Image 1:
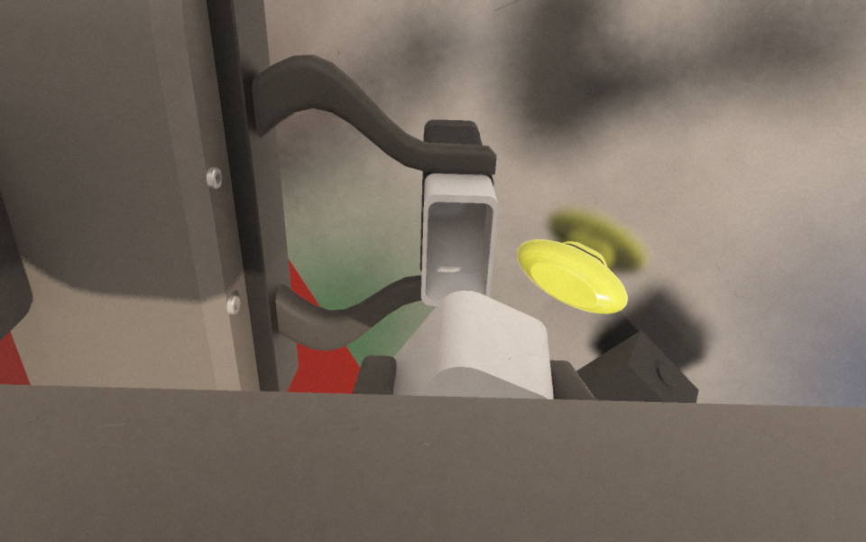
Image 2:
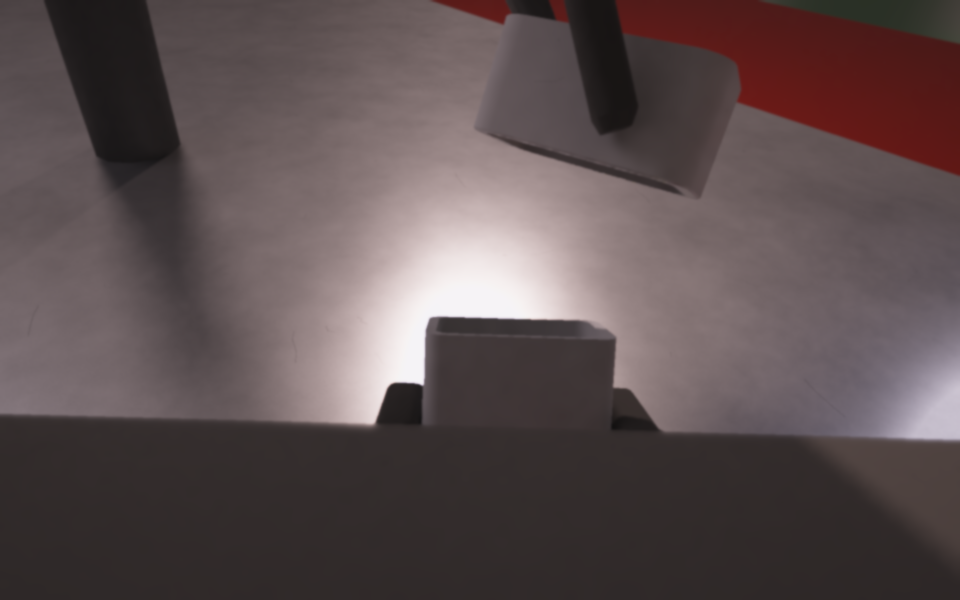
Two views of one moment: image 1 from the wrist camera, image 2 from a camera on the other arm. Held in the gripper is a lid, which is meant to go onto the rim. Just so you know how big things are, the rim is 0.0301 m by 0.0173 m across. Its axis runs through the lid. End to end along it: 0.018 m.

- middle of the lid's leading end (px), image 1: (460, 354)
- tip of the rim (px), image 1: (458, 253)
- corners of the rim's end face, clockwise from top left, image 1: (424, 194), (499, 196), (488, 307), (420, 305)
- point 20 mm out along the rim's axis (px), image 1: (462, 296)
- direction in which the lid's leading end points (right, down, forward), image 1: [0.08, -0.67, 0.74]
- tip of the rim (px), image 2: (517, 326)
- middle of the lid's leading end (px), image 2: (586, 164)
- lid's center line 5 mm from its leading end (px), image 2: (596, 134)
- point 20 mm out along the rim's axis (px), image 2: (522, 205)
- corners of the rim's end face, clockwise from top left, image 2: (429, 315), (596, 320), (620, 339), (423, 334)
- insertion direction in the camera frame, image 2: [-0.03, 0.99, 0.12]
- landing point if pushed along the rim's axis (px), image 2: (577, 328)
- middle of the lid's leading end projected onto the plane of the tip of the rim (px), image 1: (455, 289)

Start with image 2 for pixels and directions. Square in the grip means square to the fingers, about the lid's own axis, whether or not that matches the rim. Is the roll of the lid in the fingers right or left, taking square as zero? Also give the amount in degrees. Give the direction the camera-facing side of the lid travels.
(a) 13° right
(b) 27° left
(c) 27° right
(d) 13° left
b

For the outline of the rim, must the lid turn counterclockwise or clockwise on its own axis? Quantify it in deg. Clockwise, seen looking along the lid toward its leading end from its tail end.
27° counterclockwise

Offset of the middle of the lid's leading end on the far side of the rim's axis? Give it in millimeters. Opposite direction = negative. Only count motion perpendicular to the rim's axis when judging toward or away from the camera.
1

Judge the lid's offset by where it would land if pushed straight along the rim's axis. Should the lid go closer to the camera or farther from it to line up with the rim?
Closer

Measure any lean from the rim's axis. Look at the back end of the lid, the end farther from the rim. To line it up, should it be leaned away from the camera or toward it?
Away

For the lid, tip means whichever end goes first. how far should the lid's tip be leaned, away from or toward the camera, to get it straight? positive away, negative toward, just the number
-2°

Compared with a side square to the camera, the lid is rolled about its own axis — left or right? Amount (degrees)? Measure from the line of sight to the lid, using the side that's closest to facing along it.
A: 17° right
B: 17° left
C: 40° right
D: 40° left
B

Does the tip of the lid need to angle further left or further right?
Further right
